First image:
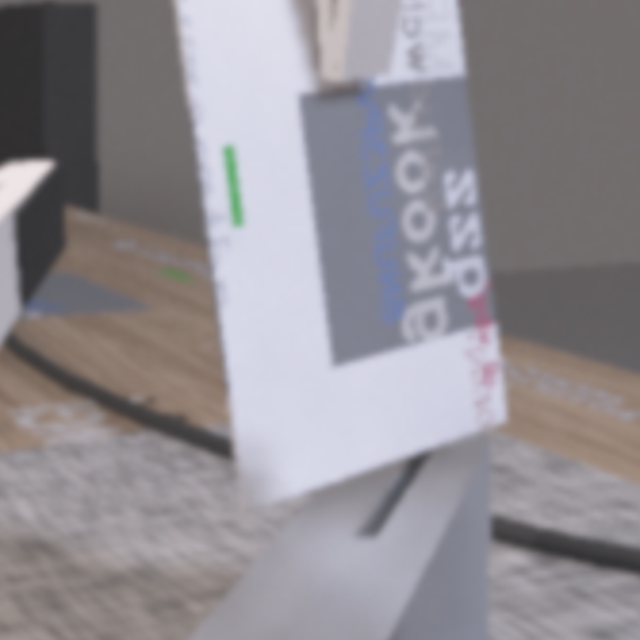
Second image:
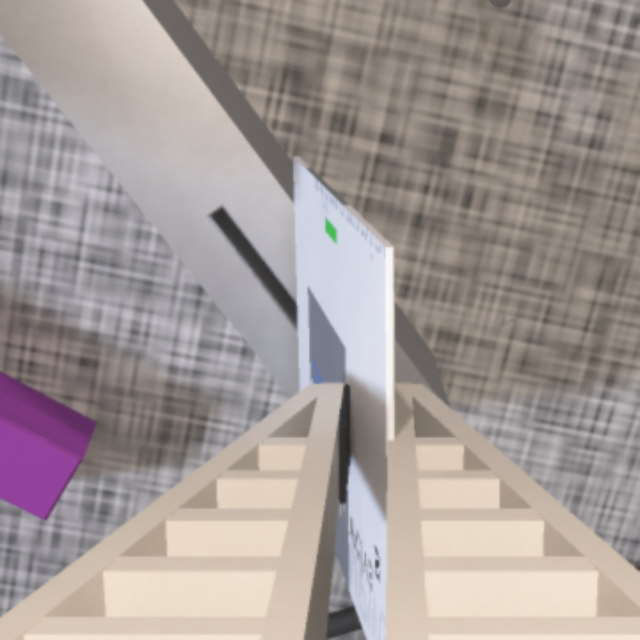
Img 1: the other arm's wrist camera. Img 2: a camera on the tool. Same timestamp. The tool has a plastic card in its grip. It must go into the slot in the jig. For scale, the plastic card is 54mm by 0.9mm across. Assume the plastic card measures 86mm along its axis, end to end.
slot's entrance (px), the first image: (402, 481)
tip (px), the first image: (385, 463)
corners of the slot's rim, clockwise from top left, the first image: (424, 436), (440, 437), (374, 537), (355, 535)
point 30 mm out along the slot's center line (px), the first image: (404, 286)
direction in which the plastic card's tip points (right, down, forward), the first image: [0.12, 0.99, 0.06]
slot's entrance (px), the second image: (312, 336)
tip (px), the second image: (299, 312)
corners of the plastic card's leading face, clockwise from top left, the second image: (293, 164), (298, 164), (306, 451), (301, 451)
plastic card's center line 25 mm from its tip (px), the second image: (319, 349)
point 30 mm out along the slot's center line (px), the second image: (315, 396)
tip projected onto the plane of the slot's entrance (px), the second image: (299, 305)
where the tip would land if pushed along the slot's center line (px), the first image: (385, 491)
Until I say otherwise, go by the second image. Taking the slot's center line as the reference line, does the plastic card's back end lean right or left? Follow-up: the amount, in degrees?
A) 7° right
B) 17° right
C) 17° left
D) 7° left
A
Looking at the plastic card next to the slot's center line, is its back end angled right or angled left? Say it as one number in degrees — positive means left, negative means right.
-7
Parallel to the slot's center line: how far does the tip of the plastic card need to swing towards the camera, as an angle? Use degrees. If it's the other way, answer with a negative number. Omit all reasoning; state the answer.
4
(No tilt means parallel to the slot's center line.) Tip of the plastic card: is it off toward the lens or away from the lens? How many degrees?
Away from the lens, 4°
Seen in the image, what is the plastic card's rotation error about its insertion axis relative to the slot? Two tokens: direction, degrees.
clockwise 35
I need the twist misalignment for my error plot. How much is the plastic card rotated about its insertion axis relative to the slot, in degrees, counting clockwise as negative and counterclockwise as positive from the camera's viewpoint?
-35°
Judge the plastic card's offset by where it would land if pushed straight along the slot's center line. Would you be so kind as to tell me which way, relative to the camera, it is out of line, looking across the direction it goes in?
Toward the camera
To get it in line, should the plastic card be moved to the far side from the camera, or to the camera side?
To the far side from the camera, 5.7 mm.
